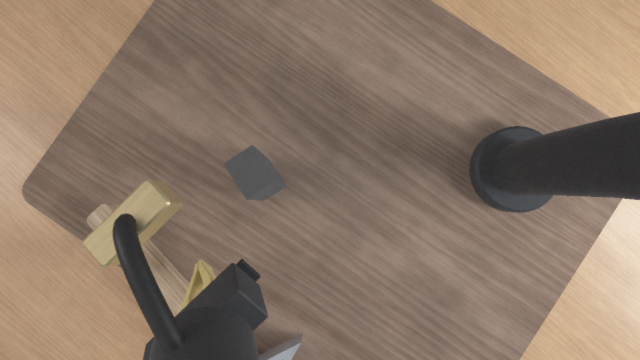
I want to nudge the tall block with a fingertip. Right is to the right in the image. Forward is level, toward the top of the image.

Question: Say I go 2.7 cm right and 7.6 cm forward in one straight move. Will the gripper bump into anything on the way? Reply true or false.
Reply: true
